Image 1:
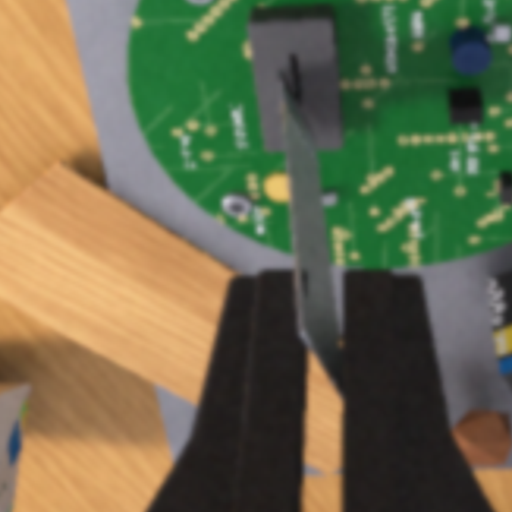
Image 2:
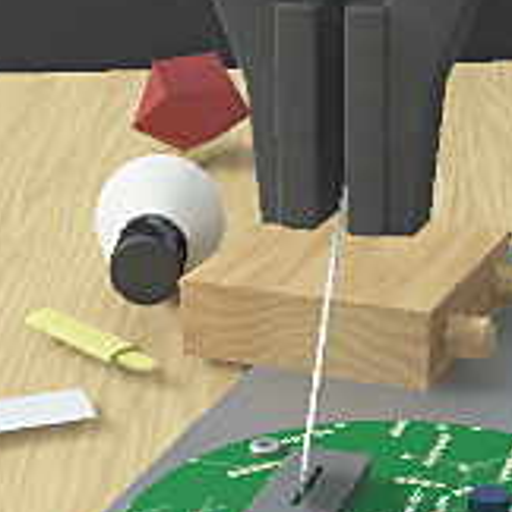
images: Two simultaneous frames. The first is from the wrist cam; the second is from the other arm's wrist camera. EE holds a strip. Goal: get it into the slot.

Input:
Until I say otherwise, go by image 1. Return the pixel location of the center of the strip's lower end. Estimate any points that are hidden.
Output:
[296, 103]
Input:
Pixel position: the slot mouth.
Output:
[297, 90]
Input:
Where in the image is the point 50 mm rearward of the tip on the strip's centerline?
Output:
[319, 314]
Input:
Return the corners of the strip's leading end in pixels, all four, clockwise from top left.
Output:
[277, 70], [281, 68], [314, 134], [311, 135]
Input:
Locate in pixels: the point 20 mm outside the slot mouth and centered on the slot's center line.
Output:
[292, 170]
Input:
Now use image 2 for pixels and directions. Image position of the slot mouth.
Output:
[308, 484]
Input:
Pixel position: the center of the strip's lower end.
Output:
[302, 486]
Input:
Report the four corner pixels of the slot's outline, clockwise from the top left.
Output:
[319, 464], [325, 465], [296, 504], [290, 503]
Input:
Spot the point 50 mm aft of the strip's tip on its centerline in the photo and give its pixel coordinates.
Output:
[342, 199]
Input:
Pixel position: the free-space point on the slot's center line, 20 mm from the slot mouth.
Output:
[307, 377]
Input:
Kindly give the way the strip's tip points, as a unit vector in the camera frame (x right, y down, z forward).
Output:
[-0.11, 0.88, 0.47]
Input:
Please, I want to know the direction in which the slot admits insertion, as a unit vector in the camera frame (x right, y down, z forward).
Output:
[0.04, 0.86, 0.51]
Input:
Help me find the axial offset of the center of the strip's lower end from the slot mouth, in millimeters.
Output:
1 mm
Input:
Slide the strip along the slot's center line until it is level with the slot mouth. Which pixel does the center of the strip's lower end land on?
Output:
[302, 489]
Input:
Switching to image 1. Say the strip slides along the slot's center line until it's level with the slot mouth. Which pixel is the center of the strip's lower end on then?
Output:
[296, 100]
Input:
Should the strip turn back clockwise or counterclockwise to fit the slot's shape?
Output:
clockwise
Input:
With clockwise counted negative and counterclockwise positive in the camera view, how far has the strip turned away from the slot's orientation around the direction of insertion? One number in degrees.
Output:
+18°
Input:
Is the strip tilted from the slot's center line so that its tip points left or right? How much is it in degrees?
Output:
Left, 6°
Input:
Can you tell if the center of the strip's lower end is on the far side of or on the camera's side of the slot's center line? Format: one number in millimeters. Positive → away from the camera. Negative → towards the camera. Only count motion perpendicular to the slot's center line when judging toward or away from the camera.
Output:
2
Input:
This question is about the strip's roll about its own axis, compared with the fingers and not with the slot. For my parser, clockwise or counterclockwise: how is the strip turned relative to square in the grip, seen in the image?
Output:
counterclockwise
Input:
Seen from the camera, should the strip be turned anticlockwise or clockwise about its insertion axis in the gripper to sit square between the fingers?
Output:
Clockwise
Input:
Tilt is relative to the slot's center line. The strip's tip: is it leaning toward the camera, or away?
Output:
away
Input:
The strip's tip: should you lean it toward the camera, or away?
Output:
toward
